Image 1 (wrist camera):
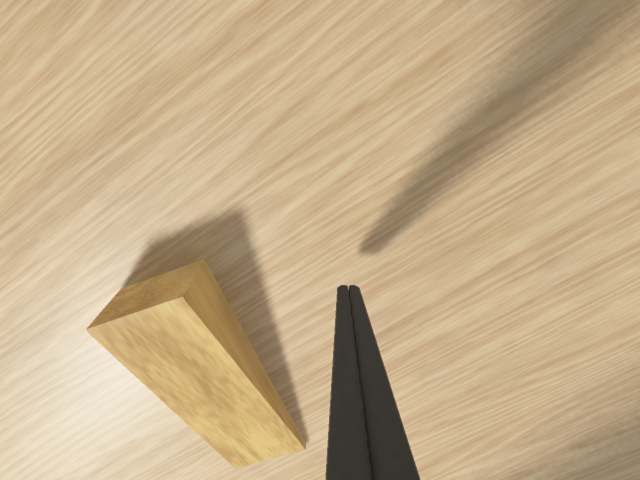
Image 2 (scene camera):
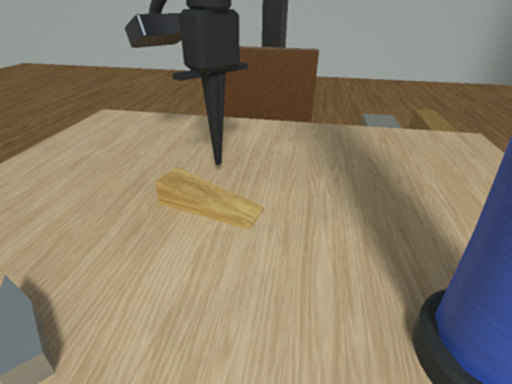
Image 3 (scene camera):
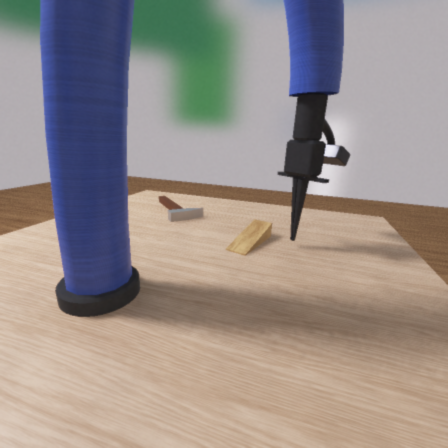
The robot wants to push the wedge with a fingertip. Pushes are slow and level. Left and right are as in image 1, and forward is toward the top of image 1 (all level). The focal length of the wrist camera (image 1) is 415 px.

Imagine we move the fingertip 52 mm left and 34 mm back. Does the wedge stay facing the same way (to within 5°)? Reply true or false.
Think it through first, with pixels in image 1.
The push goes from (348, 289) to (218, 361).
In image 1, it goes mostly left.
The center of mass is at (201, 364). Projected to the push's height, it's at (199, 369).
The push's line passes through the center of mass.
Pushing left, through the center of mass, slides it with almost no turn.
Answer: true
